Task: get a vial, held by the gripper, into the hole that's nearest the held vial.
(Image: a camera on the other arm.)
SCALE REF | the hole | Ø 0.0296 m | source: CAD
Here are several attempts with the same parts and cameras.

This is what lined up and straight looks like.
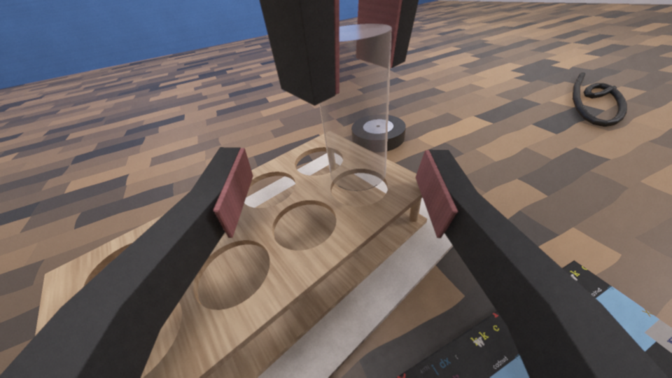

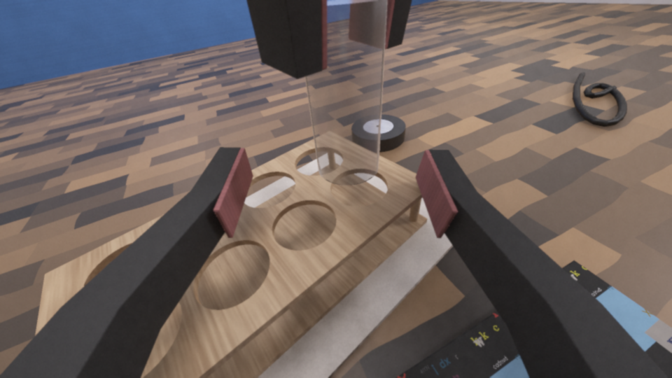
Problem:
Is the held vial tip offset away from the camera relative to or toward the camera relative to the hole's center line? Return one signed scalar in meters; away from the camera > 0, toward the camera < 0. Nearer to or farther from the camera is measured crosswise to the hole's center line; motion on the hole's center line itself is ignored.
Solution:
-0.0059
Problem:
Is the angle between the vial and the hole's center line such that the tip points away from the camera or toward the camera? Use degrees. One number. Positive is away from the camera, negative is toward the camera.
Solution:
-2
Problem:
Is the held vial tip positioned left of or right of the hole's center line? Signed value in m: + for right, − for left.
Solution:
-0.0044
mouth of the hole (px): (358, 185)
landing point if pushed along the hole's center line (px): (350, 194)
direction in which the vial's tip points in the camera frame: [0.07, 0.76, 0.64]

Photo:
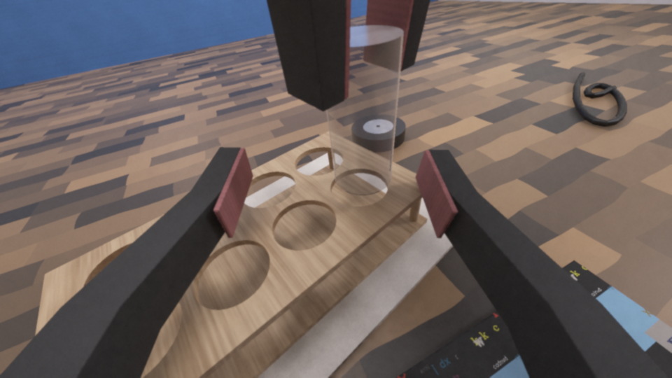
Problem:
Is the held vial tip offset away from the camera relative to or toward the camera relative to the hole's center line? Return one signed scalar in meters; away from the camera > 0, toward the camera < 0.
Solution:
-0.0021
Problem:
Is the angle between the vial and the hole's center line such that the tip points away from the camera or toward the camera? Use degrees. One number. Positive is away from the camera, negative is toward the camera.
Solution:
+2
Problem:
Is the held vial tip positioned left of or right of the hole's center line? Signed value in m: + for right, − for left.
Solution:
+0.0022
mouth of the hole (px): (358, 185)
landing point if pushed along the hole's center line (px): (363, 188)
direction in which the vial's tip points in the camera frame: [0.09, 0.72, 0.69]
